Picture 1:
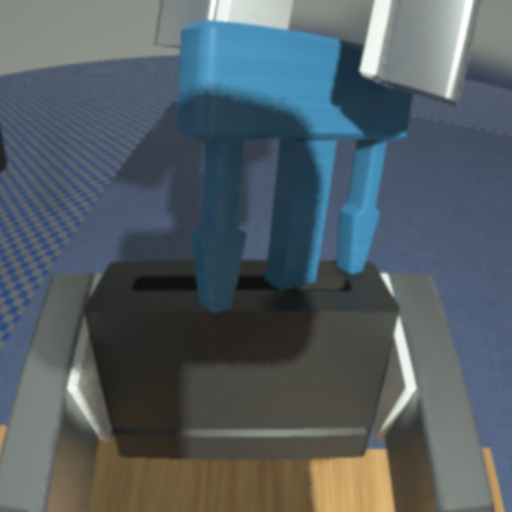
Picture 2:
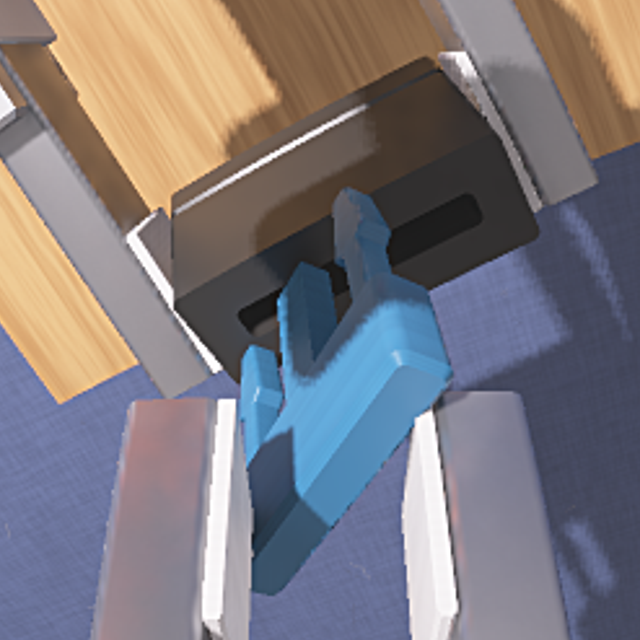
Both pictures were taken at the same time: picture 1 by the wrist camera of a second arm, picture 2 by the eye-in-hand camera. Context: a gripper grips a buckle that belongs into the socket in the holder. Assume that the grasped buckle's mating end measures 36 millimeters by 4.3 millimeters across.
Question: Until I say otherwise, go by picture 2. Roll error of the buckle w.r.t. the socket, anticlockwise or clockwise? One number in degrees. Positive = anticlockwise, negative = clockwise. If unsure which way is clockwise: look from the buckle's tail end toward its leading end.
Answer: +35

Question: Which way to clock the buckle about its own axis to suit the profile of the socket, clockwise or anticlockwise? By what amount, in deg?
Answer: clockwise, 35°

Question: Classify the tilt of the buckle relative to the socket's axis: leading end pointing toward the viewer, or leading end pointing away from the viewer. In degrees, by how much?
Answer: toward, 1°

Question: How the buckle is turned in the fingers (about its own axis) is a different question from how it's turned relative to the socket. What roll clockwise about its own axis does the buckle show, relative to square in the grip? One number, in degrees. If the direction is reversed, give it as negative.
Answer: +29

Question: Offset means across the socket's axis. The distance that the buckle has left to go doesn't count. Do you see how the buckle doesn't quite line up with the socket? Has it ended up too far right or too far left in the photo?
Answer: It's ended up too far left.

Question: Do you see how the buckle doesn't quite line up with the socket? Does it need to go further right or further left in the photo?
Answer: It needs to go further right.

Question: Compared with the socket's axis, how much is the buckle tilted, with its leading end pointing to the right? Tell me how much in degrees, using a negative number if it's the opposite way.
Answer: +4

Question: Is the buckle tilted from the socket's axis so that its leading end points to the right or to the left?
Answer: right
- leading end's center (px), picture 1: [290, 283]
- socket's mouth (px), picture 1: [241, 282]
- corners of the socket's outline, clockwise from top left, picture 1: [136, 276], [347, 276], [353, 291], [129, 291]
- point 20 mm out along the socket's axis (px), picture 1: [241, 166]
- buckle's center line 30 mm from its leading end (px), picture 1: [313, 97]
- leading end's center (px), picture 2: [302, 284]
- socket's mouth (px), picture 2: [359, 265]
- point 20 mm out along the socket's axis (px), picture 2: [389, 351]
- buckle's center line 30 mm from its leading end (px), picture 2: [321, 437]
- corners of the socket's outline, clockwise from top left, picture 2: [233, 313], [471, 190], [486, 221], [254, 339]
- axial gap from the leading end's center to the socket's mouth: 1.1 mm
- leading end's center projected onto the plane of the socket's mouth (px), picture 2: [301, 280]
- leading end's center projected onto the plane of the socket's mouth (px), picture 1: [289, 289]

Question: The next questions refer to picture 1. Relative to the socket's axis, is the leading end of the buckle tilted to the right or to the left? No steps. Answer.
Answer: left

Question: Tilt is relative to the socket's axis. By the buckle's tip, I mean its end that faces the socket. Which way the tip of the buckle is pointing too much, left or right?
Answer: It points too much to the left.
